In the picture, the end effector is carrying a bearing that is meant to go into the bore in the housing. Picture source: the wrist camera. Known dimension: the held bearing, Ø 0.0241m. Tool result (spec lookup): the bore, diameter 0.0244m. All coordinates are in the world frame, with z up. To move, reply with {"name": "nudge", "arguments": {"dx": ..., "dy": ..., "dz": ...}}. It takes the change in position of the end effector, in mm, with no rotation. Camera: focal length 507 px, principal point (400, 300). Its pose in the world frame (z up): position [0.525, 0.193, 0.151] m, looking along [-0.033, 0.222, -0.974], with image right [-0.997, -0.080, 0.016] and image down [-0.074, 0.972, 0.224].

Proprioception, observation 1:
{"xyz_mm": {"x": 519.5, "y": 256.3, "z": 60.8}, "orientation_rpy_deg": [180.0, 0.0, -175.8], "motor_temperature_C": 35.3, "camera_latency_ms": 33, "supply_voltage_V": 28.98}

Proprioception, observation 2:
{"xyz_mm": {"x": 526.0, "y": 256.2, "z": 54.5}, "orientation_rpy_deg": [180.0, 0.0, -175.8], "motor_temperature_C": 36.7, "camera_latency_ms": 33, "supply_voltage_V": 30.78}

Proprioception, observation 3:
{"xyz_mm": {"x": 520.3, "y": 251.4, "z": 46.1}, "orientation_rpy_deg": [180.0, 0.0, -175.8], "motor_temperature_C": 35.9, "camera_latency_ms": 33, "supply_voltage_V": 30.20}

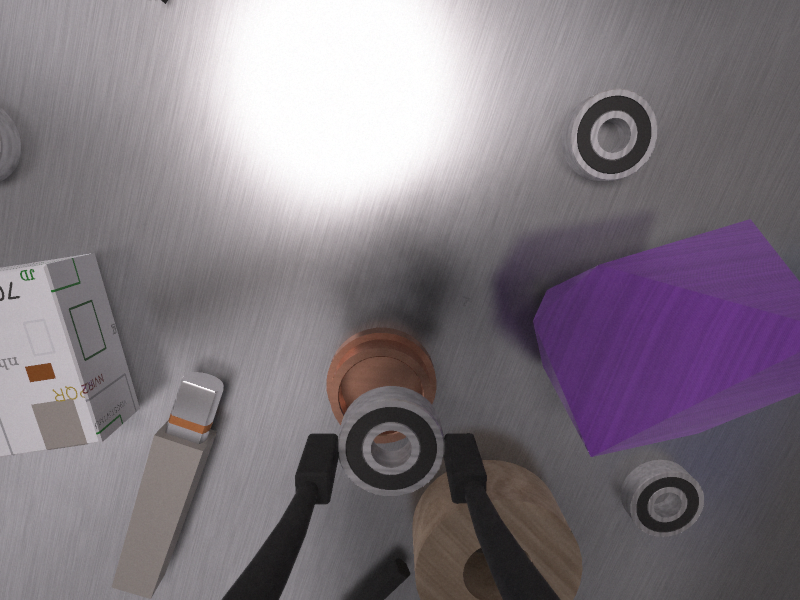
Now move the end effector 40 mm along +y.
{"name": "nudge", "arguments": {"dx": 0.0, "dy": 40.0, "dz": 0.0}}

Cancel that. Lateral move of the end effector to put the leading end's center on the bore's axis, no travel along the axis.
{"name": "nudge", "arguments": {"dx": 2.8, "dy": 2.9, "dz": 0.0}}

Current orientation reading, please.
[180.0, 0.0, -175.8]

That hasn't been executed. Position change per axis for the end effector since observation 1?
{"x": 0.8, "y": -4.9, "z": -14.7}
